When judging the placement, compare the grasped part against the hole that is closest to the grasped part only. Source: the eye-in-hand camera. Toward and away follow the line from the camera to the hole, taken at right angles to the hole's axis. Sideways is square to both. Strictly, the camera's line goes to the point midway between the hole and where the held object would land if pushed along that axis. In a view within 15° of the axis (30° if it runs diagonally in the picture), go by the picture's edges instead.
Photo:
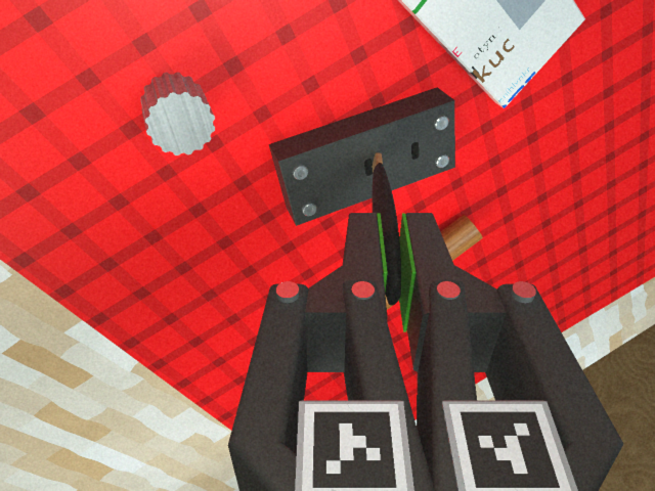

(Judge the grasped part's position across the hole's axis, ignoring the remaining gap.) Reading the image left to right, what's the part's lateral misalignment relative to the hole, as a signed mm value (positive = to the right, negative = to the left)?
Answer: +3.4 mm
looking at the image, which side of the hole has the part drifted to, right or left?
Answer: right
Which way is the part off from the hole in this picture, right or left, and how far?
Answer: Right, 3.4 mm
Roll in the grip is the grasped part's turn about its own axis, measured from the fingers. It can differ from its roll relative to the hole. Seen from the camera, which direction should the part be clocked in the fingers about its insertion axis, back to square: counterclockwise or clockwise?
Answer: counterclockwise
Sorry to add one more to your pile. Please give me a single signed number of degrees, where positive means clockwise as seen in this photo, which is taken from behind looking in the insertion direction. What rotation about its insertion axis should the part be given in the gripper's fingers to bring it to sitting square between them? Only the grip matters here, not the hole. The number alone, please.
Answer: -8
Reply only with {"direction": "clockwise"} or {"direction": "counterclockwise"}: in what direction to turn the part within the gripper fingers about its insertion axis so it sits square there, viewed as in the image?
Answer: {"direction": "counterclockwise"}
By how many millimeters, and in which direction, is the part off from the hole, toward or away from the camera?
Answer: 1.0 mm toward the camera
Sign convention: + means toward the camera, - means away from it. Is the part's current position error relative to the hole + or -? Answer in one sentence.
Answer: The error is +.
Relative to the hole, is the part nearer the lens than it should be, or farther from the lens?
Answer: Nearer
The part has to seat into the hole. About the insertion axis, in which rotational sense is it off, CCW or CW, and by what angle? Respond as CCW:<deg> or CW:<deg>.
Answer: CW:17
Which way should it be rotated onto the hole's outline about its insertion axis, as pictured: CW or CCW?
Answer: CCW
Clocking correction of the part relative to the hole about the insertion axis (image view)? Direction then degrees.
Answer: CCW 17 deg
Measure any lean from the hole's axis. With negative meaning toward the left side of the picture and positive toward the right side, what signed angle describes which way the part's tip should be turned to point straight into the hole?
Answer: -18°
